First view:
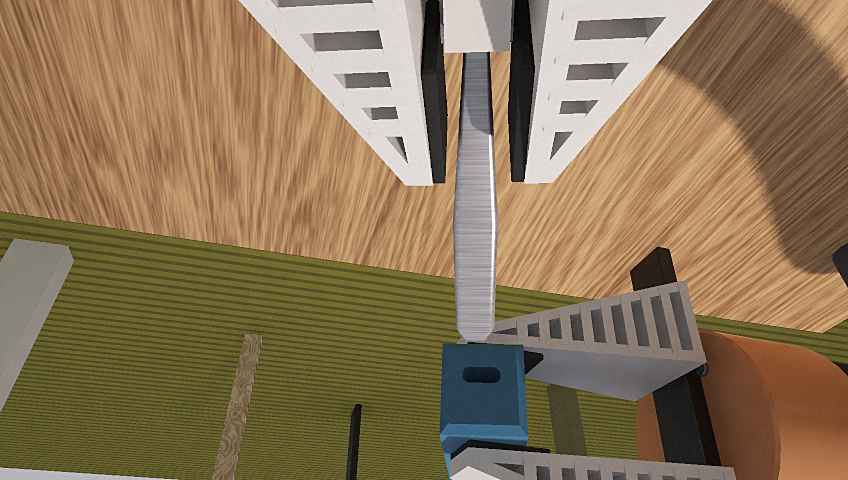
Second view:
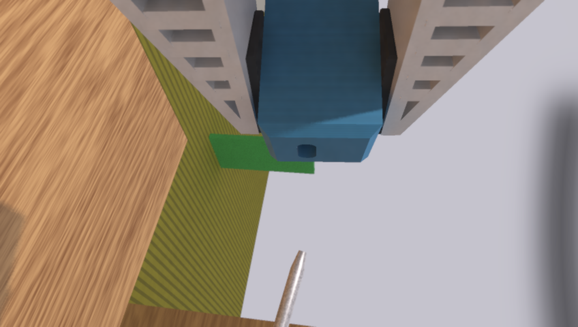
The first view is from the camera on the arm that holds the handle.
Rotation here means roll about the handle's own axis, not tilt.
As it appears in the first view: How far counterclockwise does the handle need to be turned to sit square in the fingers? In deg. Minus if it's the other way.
0
